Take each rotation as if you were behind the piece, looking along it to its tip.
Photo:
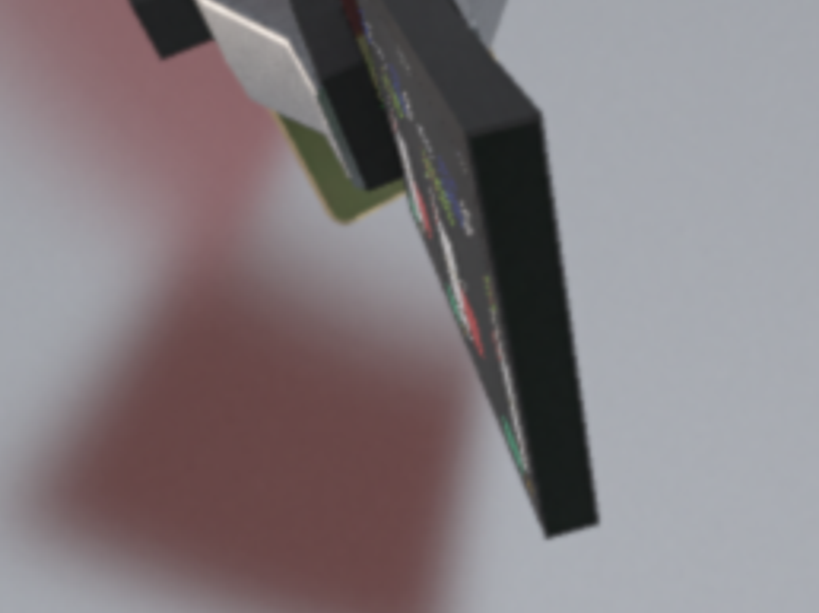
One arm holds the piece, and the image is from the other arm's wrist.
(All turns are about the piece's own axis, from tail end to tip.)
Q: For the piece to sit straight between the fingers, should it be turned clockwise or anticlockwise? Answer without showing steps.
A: Clockwise

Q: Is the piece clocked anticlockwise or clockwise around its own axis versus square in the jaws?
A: Anticlockwise
